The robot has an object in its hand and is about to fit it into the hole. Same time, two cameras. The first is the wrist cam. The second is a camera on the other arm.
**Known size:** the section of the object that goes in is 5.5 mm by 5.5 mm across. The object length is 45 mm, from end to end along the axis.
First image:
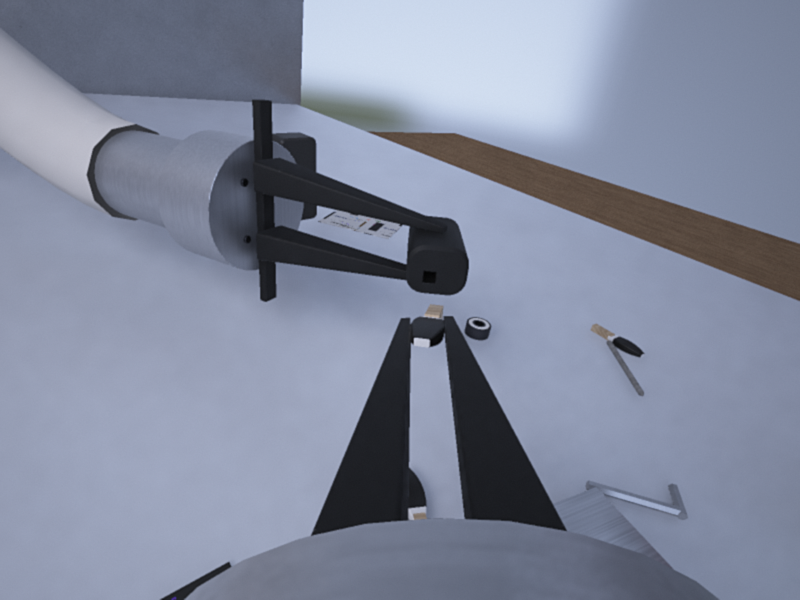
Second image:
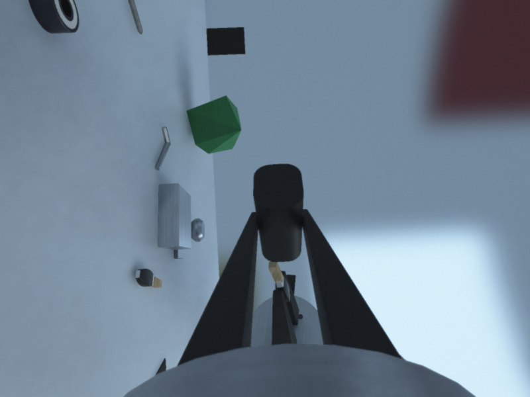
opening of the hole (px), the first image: (429, 277)
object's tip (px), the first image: (436, 311)
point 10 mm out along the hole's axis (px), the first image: (430, 286)
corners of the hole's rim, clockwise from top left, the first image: (424, 271), (436, 272), (435, 284), (422, 282)
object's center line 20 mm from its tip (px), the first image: (430, 323)
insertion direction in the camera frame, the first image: [0.04, -0.42, 0.90]
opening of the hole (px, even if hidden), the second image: (276, 247)
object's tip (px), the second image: (272, 264)
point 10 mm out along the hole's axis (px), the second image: (276, 255)
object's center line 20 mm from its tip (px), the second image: (279, 280)
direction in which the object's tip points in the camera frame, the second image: [-0.28, -0.73, -0.62]
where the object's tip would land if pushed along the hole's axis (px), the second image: (270, 243)
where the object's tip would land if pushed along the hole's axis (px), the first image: (434, 285)
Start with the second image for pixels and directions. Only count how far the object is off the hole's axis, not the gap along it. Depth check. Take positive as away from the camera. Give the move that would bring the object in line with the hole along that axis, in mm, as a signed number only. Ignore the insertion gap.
-2.8
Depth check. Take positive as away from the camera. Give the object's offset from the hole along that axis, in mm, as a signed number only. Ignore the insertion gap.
+2.8
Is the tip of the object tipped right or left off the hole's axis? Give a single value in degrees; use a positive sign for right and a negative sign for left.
-11.9
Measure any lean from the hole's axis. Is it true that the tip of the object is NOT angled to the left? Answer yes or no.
no
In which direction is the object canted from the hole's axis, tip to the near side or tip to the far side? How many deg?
10.4° to the far side
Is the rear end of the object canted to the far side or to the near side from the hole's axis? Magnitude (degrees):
10.4° to the near side
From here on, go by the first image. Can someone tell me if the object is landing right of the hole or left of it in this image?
It's landing right of it.
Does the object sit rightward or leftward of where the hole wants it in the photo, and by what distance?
Rightward, 1.9 mm
